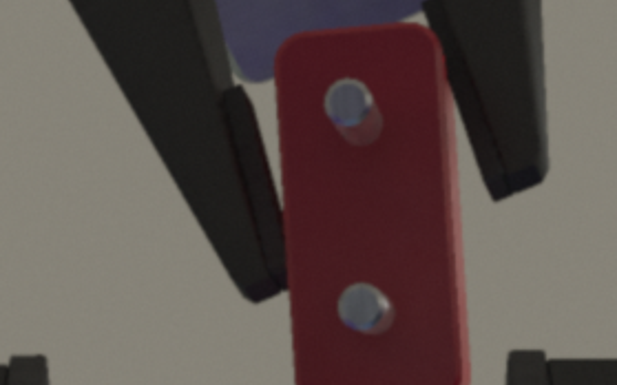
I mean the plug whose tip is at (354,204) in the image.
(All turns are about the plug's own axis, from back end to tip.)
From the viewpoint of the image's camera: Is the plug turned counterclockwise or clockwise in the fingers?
clockwise
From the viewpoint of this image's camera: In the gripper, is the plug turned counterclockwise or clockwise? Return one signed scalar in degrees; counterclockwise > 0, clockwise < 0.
-18
